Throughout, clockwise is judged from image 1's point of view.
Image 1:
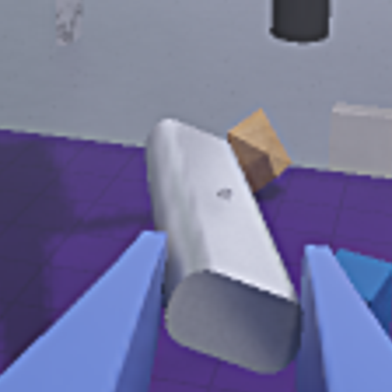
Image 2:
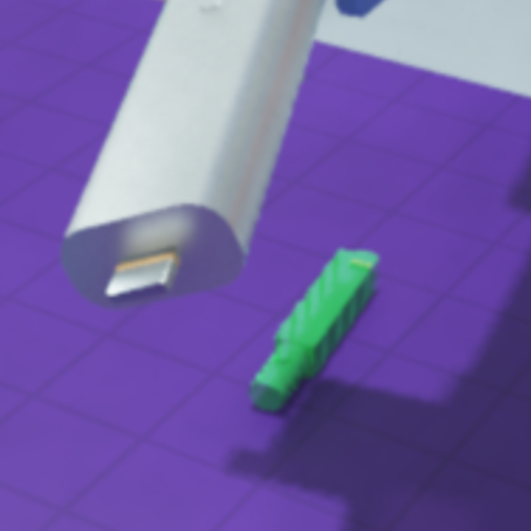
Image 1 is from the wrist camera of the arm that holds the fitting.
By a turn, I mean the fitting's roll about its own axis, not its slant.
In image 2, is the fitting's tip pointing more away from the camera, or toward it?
Toward
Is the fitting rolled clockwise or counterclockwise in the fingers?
Clockwise
